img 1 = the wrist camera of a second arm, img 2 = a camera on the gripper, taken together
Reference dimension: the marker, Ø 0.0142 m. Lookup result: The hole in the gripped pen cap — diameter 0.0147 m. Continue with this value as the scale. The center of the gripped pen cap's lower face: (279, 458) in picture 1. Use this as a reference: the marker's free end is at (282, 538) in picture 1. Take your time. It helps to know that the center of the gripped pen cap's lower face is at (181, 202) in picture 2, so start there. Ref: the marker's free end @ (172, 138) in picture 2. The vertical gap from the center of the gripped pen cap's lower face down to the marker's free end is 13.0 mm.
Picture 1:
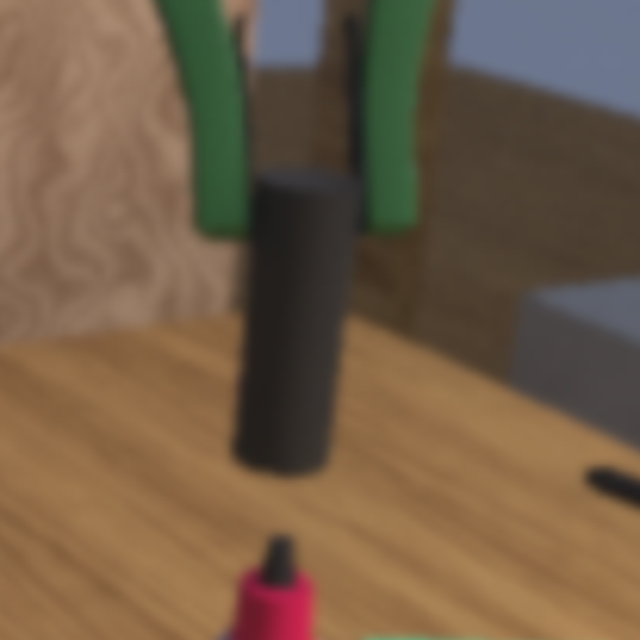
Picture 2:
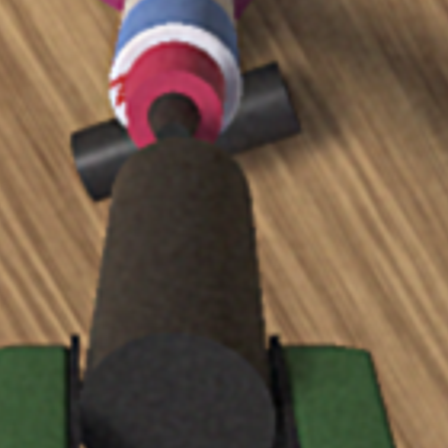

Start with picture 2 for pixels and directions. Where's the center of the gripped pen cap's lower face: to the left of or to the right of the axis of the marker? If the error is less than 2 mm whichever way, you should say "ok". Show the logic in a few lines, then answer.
Leading end at (181, 202), marker at (172, 138)
Gap along the axis ≈ 13.0 mm
Pushed straight on, it lands at (182, 162)
Its miss has a component of 10.3 px right
Scale that way ≈ 7.93 px/mm
Offset = 10.3 / 7.93 = 1.3 mm
So: ok

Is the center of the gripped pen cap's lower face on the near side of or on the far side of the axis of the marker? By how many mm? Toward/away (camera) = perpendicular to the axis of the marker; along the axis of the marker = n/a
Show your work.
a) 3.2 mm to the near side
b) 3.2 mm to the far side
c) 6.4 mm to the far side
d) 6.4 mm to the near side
Picture 2: leading end at (181, 202), marker at (172, 138)
Picture 1: leading end at (279, 458), marker at (282, 538)
Let g be the gap along the axis, d the offset away from picture 2's camera, and s the offset to the right in picture 2
s ≈ 1.3 mm
In picture 2 it looks 7.4 mm out along the axis: 0.34 g + 0.94 d - 0.01 s = 7.4
In picture 1 it looks 13.0 mm out along the axis: 0.91 g + 0.41 d - 0.07 s = 13.0
Solving: g = 12.9 mm, d = 3.2 mm
So: b

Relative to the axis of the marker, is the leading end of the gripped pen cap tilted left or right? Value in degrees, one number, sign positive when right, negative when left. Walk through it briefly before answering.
Leading end at (181, 202)
30 mm back along its center line: (178, 323)
If it were straight, that would be at (178, 323)
The difference has a component of 0.0 px left
At about 10.46 px/mm, that's 0.0 / 10.46 = 0.0 mm
Its back end leans asin(0.0 / 30) = 0° that way
So: 0
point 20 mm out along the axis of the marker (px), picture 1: (294, 427)
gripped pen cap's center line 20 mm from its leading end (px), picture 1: (292, 344)
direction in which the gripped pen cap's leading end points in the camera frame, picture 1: [-0.08, 0.88, 0.46]
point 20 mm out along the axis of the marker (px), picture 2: (170, 199)
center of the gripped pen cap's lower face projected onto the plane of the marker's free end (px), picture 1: (271, 530)

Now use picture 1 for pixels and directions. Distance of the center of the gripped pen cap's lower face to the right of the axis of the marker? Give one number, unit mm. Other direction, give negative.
-1.8
